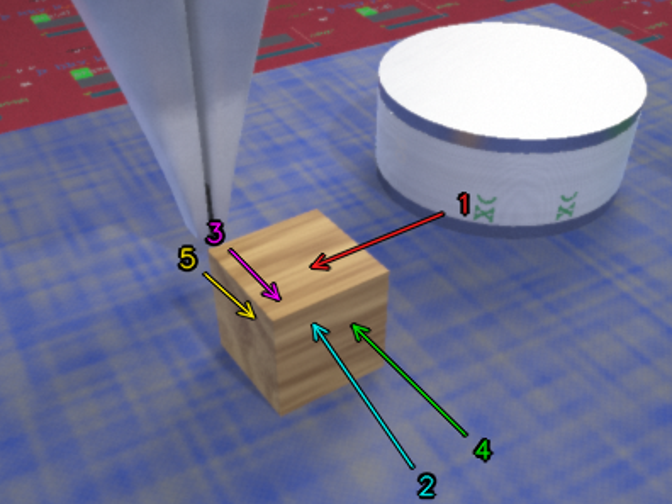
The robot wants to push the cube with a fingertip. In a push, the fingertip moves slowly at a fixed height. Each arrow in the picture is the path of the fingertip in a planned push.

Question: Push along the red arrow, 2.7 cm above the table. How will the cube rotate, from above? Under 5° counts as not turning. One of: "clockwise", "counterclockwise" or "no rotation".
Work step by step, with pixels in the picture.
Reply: The push goes from (442, 213) to (312, 266).
In the picture, it goes mostly left.
The center of mass is at (299, 310). Projected to the push's height, it's at (297, 273).
The push's line passes through the center of mass.
Pushing left, through the center of mass, slides it with almost no turn.
Answer: no rotation
